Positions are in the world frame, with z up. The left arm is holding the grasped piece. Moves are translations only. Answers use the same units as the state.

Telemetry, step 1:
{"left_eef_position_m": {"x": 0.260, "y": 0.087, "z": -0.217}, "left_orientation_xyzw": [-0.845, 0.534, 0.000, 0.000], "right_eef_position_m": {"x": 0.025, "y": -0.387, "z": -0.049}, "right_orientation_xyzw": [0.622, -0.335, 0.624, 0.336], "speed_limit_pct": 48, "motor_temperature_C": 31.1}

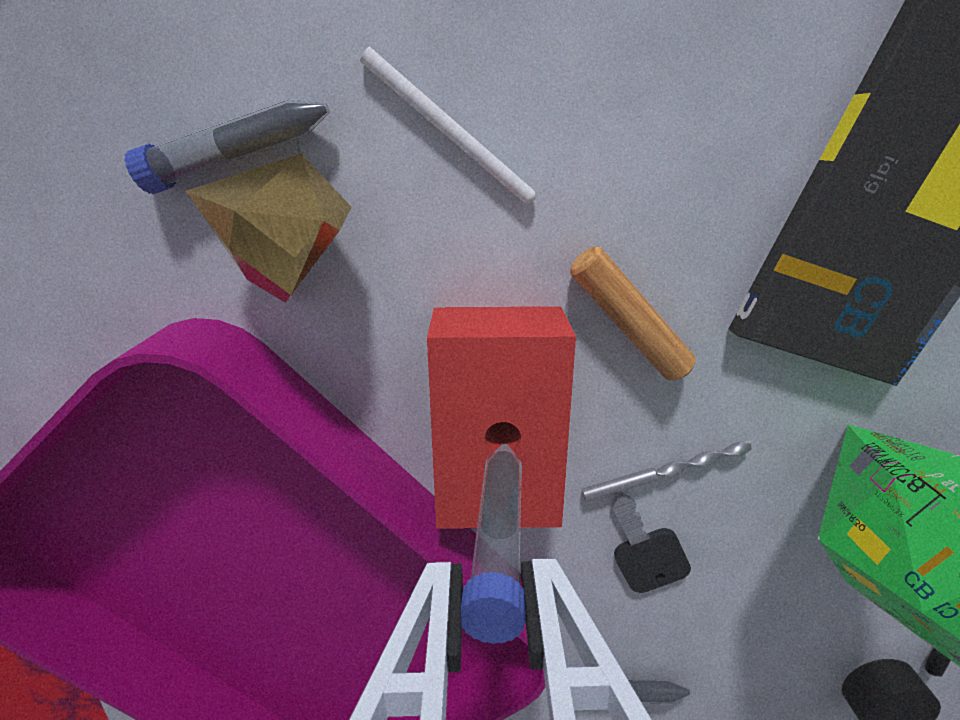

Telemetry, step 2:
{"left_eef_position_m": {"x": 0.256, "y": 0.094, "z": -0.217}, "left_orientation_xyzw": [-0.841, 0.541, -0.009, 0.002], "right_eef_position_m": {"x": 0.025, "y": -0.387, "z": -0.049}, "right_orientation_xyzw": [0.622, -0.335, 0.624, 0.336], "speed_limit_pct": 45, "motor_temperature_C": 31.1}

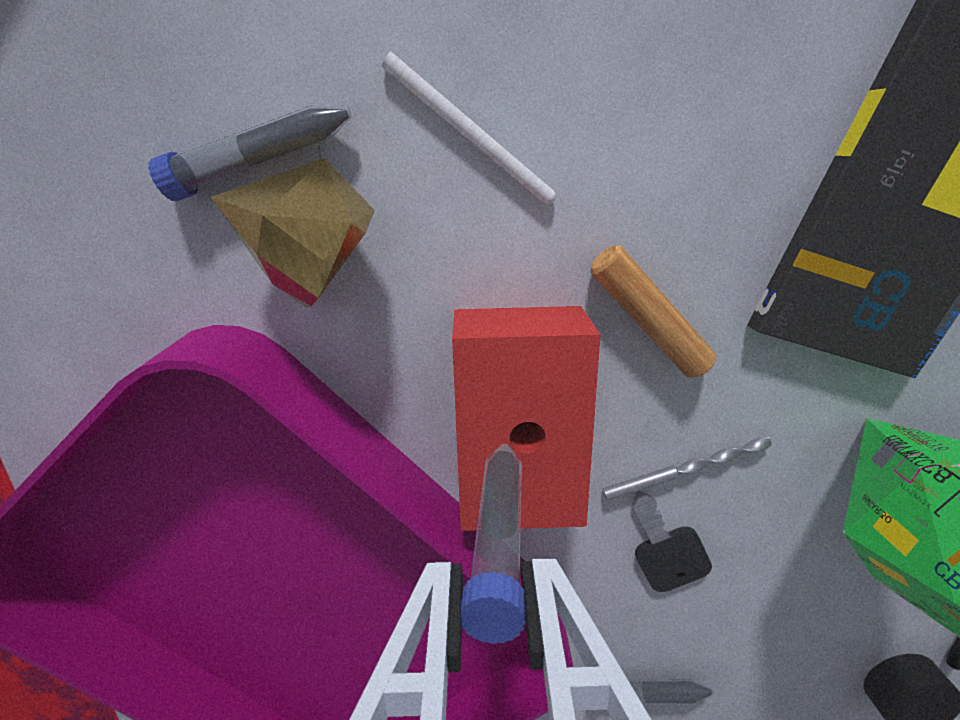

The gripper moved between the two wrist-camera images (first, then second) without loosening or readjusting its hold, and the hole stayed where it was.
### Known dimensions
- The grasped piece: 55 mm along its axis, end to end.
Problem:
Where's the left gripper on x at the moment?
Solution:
0.256 m
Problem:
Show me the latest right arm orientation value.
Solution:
[0.622, -0.335, 0.624, 0.336]
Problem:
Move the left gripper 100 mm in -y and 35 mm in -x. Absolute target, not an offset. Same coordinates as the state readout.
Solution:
{"x": 0.221, "y": -0.006, "z": -0.217}
